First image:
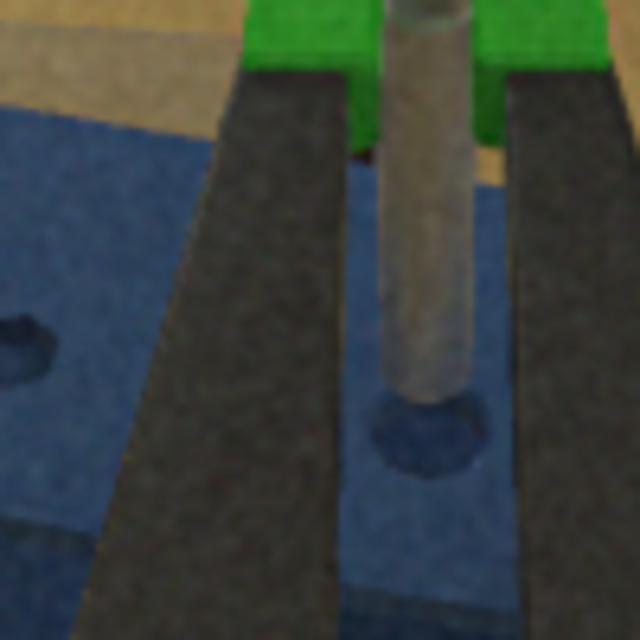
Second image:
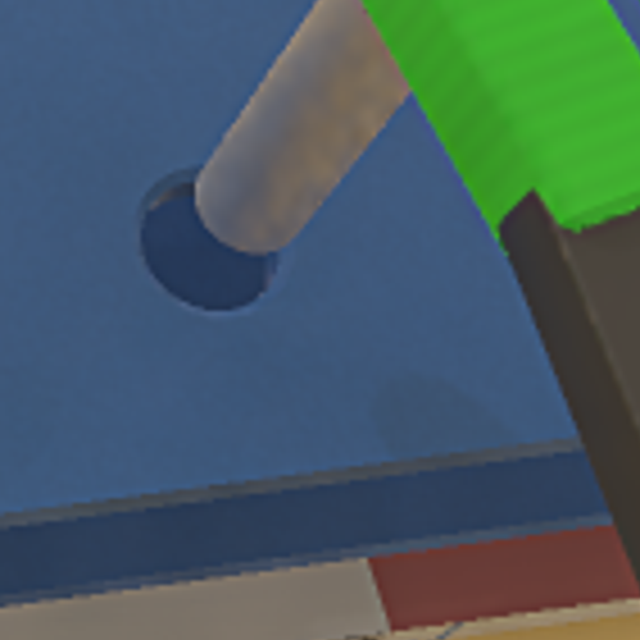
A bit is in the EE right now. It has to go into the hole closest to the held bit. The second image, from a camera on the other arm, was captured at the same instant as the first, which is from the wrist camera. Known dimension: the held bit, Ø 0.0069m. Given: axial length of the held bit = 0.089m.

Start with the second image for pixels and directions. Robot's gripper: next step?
It's lined up and straight, so push it straight in.
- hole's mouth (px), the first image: (428, 428)
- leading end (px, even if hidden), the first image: (426, 373)
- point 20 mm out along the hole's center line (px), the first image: (428, 265)
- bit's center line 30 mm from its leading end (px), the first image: (425, 99)
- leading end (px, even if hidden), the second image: (247, 205)
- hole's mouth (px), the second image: (212, 241)
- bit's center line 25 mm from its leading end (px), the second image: (369, 39)
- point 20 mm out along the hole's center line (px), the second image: (300, 120)
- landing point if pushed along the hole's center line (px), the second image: (214, 249)
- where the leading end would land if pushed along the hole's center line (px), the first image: (426, 433)
